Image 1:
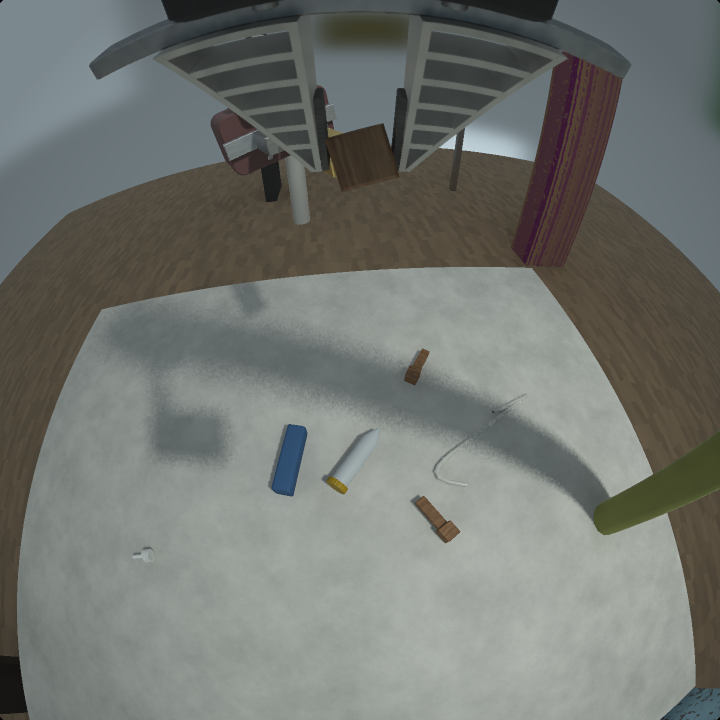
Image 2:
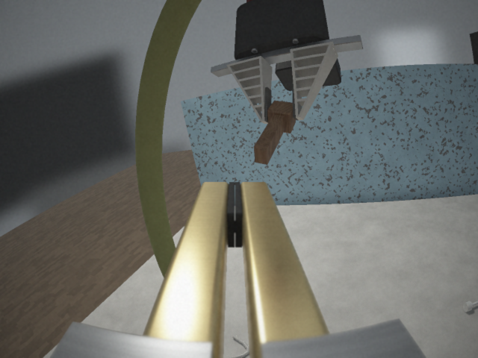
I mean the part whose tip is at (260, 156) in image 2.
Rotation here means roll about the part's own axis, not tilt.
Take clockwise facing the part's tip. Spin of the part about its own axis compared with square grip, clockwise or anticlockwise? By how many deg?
Clockwise, 16 degrees

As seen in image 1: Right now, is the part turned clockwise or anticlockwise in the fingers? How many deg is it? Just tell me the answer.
Anticlockwise, 16 degrees

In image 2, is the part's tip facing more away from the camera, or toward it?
Toward
